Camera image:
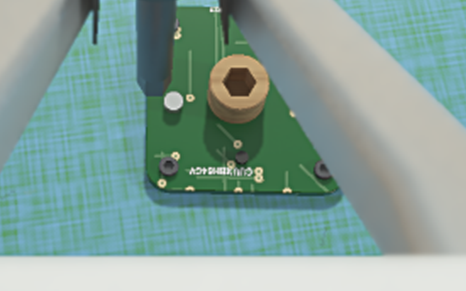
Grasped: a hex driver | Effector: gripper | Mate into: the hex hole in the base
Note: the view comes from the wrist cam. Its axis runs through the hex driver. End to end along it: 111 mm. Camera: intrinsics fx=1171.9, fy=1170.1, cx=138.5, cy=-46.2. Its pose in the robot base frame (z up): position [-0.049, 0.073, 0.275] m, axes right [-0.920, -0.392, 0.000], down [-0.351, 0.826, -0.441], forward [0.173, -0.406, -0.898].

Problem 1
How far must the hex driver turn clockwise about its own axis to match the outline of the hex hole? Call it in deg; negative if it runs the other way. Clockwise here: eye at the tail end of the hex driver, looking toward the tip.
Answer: 1
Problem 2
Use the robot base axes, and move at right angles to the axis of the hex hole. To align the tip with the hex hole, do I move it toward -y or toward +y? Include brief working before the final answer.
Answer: Move to the right ≈ 19.0 mm, along [-0.97, -0.25, 0.00]
Move away from the viewer ≈ 11.4 mm, along [0.25, -0.97, 0.00]
y: 19.0 × -0.25 + 11.4 × -0.97 = -15.8 mm
Answer: -y
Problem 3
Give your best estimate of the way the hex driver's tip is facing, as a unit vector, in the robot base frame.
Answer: [0.00, 0.00, -1.00]
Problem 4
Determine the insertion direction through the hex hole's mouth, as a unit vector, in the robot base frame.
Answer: [0.00, 0.00, -1.00]
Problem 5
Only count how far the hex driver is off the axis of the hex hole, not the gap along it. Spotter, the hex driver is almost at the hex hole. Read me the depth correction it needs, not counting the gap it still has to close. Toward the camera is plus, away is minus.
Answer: -11.4 mm
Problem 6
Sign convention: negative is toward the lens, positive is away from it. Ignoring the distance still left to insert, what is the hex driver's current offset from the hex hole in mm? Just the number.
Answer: -11.4
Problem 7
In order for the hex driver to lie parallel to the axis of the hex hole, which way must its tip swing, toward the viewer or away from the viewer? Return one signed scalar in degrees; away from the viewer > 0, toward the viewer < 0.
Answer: 0
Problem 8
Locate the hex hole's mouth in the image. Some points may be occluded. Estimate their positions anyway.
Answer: (239, 81)
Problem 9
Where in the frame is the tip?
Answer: (153, 82)
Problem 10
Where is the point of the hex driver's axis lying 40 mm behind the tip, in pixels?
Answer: (156, 8)
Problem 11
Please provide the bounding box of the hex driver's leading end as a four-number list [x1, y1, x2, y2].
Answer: [139, 69, 168, 94]
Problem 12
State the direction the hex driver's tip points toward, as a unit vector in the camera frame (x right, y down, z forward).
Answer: [0.00, 0.44, 0.90]
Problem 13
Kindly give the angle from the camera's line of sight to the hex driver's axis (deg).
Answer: 20 degrees
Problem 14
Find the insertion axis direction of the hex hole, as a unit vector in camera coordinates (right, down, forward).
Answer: [0.00, 0.44, 0.90]
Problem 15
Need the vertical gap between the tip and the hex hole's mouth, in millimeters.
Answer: 23.2 mm
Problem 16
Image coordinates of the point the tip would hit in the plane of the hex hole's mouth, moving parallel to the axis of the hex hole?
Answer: (152, 116)
